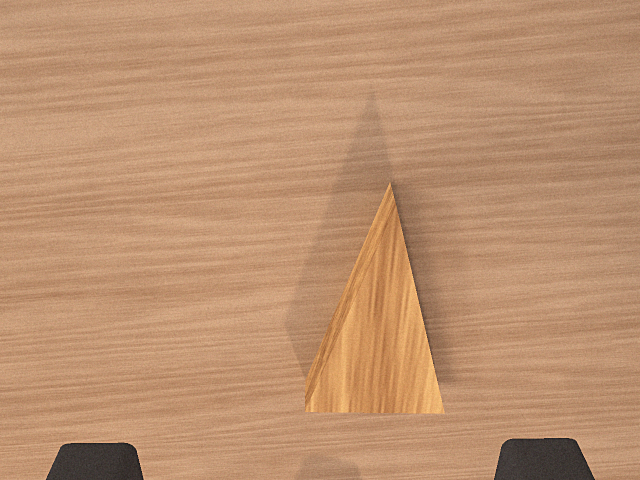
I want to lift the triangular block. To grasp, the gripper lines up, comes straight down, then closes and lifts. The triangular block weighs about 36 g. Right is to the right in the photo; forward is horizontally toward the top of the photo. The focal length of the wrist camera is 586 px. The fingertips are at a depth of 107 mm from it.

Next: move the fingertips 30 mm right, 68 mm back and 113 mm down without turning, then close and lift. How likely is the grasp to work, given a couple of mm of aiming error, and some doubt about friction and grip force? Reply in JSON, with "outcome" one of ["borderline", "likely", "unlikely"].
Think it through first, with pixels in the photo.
Open fingertips: (311, 346) and (468, 345)
Their height above the table: 16 mm
Way in: clear.
The fingers overlap it by 3 mm from their tips.
Width at the pads: 44 mm
Once gripped, the pads press on it about 15° from head-on.
Weight: about 36 g
Center of mass: (378, 338), 1 mm horizontally from the middle of where it's gripped
The pads can hold that.
Answer: {"outcome": "likely"}
